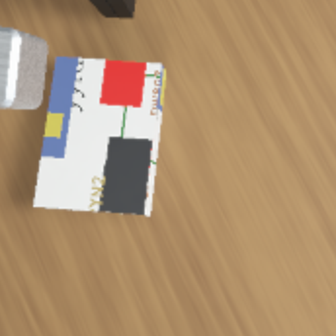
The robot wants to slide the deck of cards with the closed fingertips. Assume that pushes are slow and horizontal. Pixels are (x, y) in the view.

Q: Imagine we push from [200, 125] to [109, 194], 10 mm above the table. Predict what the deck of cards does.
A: It slides, and turns clockwise by about 30° (seen from above).
